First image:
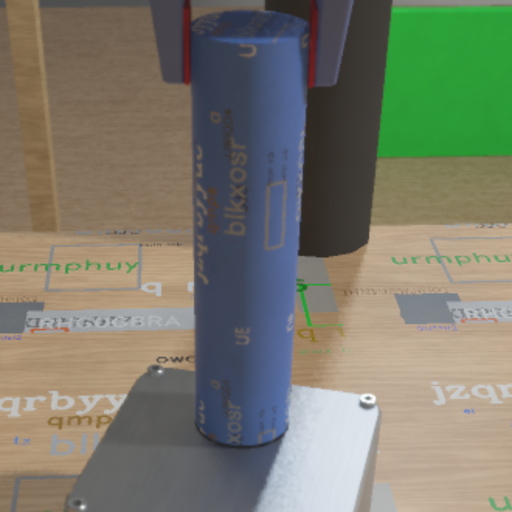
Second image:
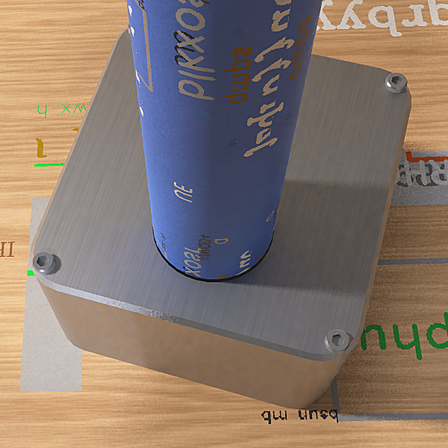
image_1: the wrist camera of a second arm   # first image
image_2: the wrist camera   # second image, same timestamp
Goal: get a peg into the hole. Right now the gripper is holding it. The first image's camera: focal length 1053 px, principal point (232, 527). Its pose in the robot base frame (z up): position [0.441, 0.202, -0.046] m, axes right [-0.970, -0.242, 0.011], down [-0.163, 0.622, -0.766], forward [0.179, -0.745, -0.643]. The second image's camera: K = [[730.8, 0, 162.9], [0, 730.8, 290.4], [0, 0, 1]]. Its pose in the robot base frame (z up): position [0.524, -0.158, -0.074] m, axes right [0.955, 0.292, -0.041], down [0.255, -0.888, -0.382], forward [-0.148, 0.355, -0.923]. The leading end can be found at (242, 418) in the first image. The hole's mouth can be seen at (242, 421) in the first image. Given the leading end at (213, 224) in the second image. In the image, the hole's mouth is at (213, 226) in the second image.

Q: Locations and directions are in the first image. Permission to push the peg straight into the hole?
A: Yes. It's lined up and straight, so guide it straight in.
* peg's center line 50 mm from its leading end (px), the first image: (245, 275)
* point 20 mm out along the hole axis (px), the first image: (243, 368)
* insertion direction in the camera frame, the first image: [-0.01, 0.77, 0.64]
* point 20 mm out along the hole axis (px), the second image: (215, 185)
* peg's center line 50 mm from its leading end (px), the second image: (218, 99)
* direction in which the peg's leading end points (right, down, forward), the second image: [0.04, 0.38, 0.92]
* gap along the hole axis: 1.3 mm
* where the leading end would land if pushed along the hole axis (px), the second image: (212, 226)
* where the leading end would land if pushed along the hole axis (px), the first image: (242, 421)
